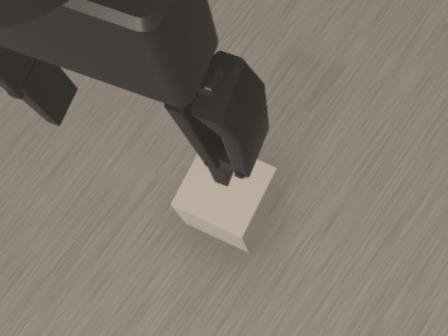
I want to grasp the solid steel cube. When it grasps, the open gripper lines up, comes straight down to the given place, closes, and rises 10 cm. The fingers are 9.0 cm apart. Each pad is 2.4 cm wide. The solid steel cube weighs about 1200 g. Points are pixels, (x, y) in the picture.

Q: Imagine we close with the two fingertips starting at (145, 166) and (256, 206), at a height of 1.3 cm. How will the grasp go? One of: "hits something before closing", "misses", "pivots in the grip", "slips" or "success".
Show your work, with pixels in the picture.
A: Way in: a finger hits the solid steel cube at (258, 174).
Answer: hits something before closing
